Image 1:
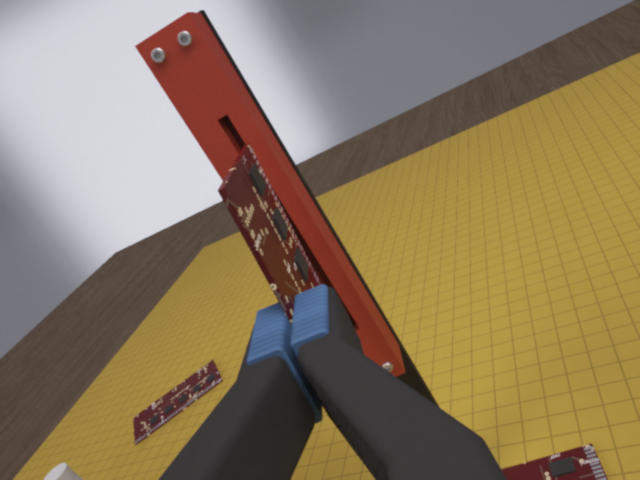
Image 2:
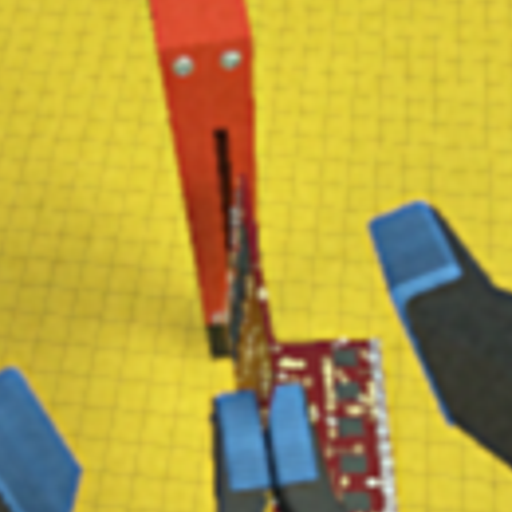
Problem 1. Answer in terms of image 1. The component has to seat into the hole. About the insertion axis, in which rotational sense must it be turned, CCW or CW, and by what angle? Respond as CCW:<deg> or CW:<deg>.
CCW:4.8
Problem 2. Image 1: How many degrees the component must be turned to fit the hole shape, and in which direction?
4.8° counterclockwise
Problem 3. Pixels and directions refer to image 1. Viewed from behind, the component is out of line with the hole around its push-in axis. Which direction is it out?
Clockwise
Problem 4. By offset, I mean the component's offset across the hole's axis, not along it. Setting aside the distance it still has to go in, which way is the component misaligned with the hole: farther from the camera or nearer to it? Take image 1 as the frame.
Farther
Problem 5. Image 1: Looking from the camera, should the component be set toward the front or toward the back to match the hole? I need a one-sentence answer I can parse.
It should be set toward the front.
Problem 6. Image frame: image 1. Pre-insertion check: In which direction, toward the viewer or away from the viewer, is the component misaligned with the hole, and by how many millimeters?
Away from the viewer, 7.1 mm
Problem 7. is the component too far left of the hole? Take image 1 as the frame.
no
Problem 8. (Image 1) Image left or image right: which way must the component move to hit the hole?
Image left
